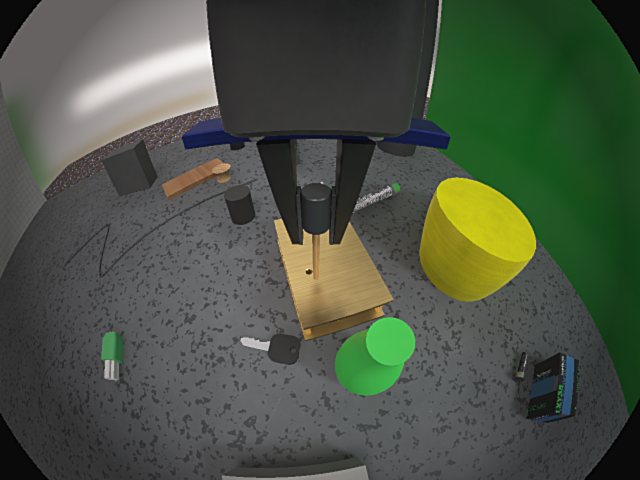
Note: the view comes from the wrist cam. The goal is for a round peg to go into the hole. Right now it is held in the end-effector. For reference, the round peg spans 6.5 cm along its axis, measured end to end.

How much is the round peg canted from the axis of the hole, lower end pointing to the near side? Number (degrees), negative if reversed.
0.0

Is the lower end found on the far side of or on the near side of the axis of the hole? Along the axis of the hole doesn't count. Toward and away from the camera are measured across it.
near side

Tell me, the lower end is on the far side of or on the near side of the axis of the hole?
near side

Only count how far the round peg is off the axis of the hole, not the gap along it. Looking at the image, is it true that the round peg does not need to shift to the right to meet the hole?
Yes

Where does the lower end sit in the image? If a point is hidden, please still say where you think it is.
(316, 277)

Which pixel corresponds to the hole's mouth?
(309, 271)

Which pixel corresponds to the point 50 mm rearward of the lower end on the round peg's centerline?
(316, 217)

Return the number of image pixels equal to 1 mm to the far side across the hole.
1.2

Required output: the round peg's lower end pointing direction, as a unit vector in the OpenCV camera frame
[0.00, 0.69, 0.72]

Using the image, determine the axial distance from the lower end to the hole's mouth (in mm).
6.3 mm
